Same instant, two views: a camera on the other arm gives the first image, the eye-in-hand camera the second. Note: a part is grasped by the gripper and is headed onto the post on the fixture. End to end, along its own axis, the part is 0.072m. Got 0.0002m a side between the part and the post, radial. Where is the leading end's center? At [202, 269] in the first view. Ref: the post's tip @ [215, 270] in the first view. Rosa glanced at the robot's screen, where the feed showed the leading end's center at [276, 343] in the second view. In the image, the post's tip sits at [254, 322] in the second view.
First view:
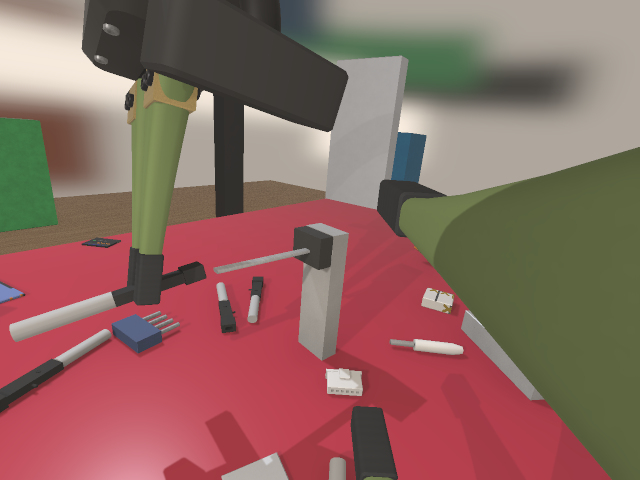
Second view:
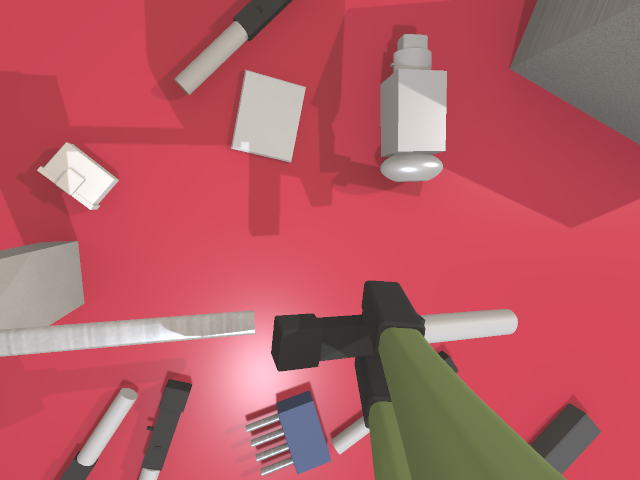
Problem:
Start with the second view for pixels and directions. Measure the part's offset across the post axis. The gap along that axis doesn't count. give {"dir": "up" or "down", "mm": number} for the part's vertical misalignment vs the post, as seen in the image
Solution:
{"dir": "down", "mm": 5.0}
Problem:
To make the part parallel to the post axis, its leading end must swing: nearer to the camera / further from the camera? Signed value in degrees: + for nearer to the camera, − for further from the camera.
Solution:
-10.6
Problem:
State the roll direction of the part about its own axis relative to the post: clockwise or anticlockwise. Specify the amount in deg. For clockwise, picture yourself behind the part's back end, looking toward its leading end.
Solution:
Anticlockwise, 10.7°
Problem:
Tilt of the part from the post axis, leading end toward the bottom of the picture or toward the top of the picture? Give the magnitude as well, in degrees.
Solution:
Up, 0.3°
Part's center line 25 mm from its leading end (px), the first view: [147, 287]
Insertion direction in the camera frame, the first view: [0.75, -0.15, 0.65]
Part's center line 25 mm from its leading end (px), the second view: [371, 334]
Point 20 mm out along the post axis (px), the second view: [341, 315]
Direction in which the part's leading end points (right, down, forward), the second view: [-0.93, -0.01, -0.36]
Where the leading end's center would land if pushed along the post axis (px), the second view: [255, 345]
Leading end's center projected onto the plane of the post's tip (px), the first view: [211, 267]
